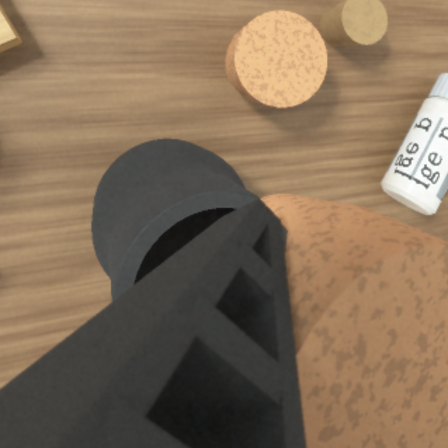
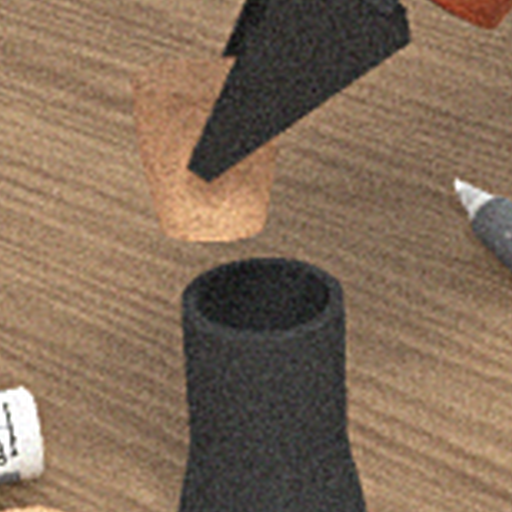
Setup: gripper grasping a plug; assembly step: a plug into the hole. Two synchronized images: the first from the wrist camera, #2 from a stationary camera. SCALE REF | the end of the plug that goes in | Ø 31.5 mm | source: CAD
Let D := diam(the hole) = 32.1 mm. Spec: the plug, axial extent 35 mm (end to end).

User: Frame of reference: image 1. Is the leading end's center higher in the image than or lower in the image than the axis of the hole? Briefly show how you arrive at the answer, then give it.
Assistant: Leading end at (273, 264), hole at (217, 288)
Gap along the axis ≈ 21.7 mm
Pushed straight in, it lands at (241, 234)
Its miss has a component of 50.5 px up in the image
Scale that way ≈ 4.98 px/mm
Offset = 50.5 / 4.98 = 10.1 mm
So: higher

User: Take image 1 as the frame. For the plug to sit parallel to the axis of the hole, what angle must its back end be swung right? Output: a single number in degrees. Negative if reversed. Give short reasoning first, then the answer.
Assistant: Leading end at (273, 264)
30 mm back along its center line: (379, 365)
If it were straight, that would be at (352, 338)
The difference has a component of 30.3 px right
At about 7.76 px/mm, that's 30.3 / 7.76 = 3.9 mm
Its back end leans asin(3.9 / 30) = 7° that way, so its leading end points left
So: -7

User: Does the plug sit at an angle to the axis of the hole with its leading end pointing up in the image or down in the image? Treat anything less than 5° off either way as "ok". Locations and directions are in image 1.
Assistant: up

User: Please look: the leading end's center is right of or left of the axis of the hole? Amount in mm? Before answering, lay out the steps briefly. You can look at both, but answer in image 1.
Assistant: Leading end at (273, 264), hole at (217, 288)
Gap along the axis ≈ 21.7 mm
Pushed straight in, it lands at (241, 234)
Its miss has a component of 24.2 px right
Scale that way ≈ 4.91 px/mm
Offset = 24.2 / 4.91 = 4.9 mm
So: right, 4.9 mm
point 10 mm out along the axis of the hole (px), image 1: (228, 306)
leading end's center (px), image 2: (212, 225)
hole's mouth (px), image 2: (262, 296)
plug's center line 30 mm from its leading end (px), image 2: (206, 98)
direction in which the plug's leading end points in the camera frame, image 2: [0.03, 0.92, 0.40]
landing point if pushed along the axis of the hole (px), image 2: (217, 306)
